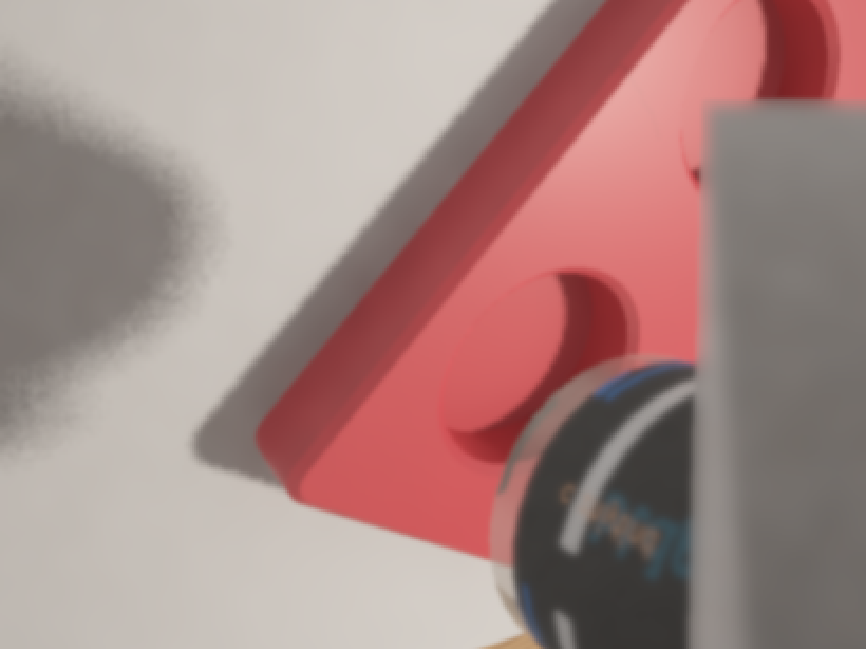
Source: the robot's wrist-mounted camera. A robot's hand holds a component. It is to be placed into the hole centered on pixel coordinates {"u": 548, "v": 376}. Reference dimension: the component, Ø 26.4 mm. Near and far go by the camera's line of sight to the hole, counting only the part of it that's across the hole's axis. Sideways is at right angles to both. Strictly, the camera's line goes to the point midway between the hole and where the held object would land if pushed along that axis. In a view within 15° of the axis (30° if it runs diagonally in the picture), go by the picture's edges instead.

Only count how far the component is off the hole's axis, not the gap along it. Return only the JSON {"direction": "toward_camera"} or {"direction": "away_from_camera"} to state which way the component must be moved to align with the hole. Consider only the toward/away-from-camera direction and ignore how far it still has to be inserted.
{"direction": "away_from_camera"}
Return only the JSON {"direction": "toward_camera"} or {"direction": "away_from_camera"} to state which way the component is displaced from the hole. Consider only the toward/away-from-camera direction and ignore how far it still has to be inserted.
{"direction": "toward_camera"}
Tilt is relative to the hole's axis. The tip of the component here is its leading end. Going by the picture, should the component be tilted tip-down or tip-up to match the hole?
tip-up
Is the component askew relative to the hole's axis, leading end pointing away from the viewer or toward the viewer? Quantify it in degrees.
18.3° away
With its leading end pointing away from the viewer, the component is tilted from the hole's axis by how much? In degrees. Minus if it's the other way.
+18.3
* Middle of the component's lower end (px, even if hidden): (619, 499)
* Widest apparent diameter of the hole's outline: 222 px
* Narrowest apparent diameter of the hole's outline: 148 px
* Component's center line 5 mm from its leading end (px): (653, 517)
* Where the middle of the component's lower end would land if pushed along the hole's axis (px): (426, 320)
